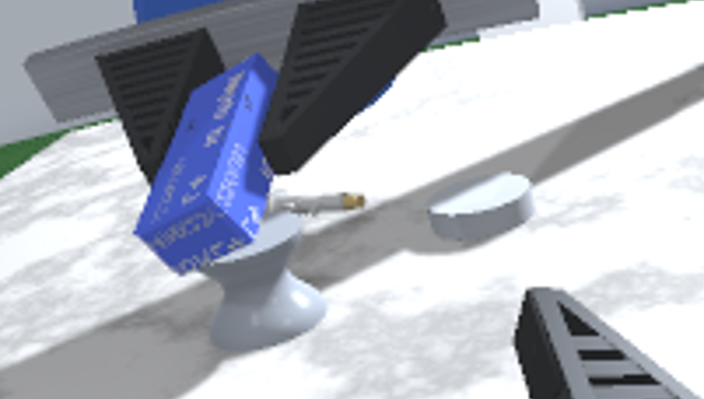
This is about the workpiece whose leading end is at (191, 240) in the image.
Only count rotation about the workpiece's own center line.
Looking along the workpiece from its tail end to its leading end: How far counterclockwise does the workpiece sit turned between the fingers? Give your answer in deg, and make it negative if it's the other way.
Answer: -18
